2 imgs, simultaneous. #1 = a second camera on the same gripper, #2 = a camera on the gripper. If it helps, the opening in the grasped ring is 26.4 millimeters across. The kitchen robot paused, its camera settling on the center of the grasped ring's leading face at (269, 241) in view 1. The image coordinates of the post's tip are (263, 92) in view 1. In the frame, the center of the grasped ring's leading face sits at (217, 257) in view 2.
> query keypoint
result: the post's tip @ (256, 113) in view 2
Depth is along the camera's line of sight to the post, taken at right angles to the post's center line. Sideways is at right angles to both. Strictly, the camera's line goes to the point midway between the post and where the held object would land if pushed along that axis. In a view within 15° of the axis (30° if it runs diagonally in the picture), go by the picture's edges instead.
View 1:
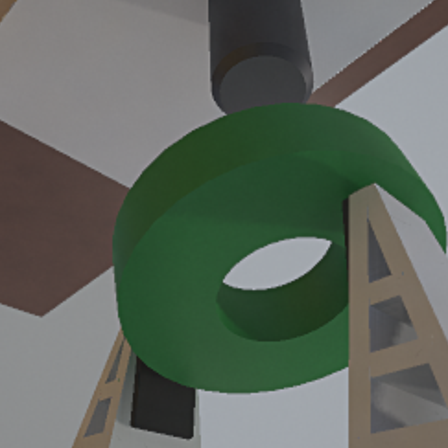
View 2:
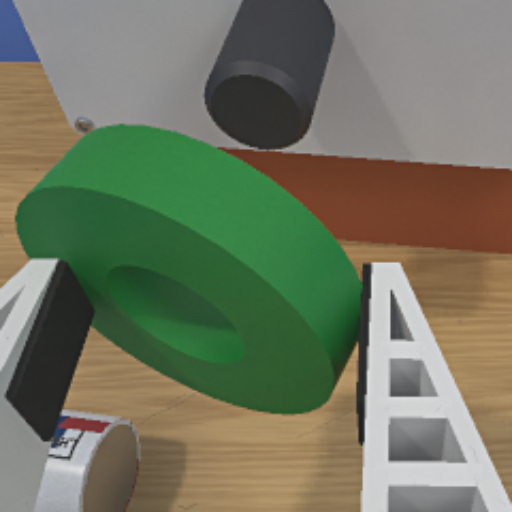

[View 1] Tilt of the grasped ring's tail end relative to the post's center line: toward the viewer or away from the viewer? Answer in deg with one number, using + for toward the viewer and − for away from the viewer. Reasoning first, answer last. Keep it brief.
If it were straight, the grasped ring would be seen about 55° from end-on
It's seen about 44° from end-on
Its tail end leans 55 - 44 = 11° toward the viewer, so its leading end points away from the viewer
Final answer: 11

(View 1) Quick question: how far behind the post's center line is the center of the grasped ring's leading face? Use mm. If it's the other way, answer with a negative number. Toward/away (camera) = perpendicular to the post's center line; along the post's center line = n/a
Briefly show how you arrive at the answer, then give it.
View 1: leading end at (269, 241), post at (263, 92)
View 2: leading end at (217, 257), post at (256, 113)
Let g be the gap along the axis, d the offset away from view 1's camera, and s the offset to the right in view 1
s ≈ -1.7 mm
In view 1 it looks 28.0 mm out along the axis: 0.65 g + 0.76 d + 0.01 s = 28.0
In view 2 it looks 26.4 mm out along the axis: 0.66 g - 0.72 d - 0.21 s = 26.4
Solving: g = 41.2 mm, d = 1.6 mm
Final answer: 1.6

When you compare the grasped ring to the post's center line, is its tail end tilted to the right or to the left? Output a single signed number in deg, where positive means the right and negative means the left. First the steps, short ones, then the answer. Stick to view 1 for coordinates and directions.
Leading end at (269, 241)
10 mm back along its center line: (282, 277)
If it were straight, that would be at (273, 285)
The difference has a component of 10.0 px to the right
At about 5.41 px/mm, that's 10.0 / 5.41 = 1.8 mm
Its tail end leans asin(1.8 / 10) = 10° that way, so its leading end points to the left
Final answer: 10
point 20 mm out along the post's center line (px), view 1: (269, 156)
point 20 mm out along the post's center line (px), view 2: (233, 177)
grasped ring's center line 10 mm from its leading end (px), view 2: (188, 298)
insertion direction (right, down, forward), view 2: [0.12, -0.79, 0.60]
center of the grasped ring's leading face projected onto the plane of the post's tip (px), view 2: (266, 113)
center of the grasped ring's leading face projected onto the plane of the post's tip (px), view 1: (256, 98)
